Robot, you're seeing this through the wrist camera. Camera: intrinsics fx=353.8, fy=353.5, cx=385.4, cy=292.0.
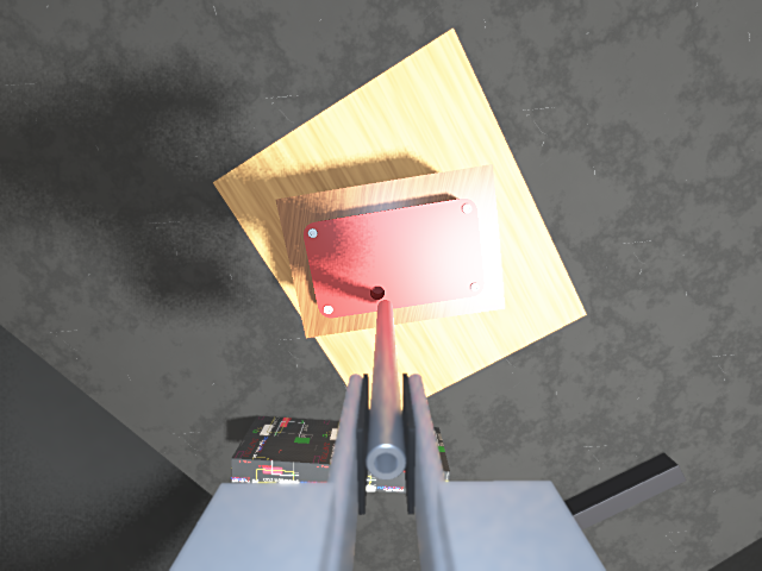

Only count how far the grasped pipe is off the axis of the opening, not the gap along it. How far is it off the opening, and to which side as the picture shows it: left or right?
4.2 mm to the right

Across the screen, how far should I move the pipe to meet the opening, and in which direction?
4.2 mm to the left

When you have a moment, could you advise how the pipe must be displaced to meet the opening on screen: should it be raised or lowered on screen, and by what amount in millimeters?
Raised, 3.7 mm

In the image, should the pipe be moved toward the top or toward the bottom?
Top
